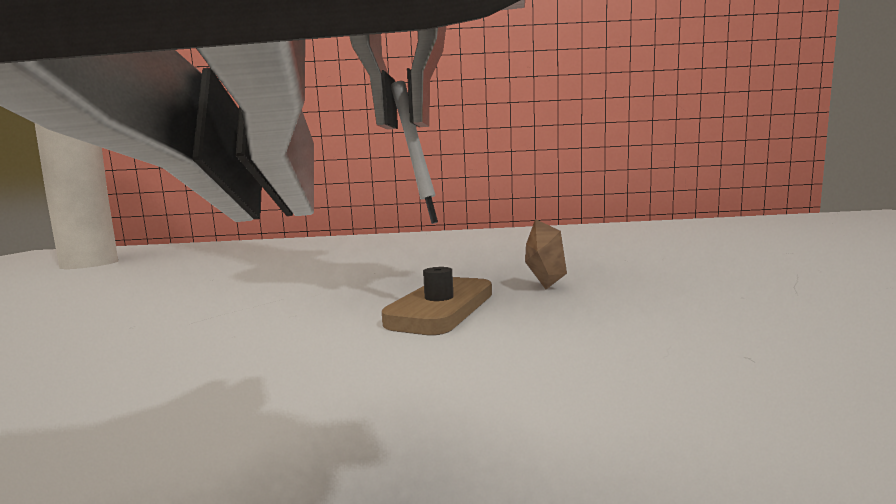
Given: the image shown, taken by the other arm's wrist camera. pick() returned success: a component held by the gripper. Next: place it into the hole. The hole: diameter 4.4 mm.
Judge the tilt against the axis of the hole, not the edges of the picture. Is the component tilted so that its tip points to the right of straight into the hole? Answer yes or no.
yes
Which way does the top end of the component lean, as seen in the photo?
Left
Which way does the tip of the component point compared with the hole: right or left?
Right
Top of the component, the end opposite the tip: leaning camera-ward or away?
Away
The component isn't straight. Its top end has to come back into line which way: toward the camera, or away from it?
toward
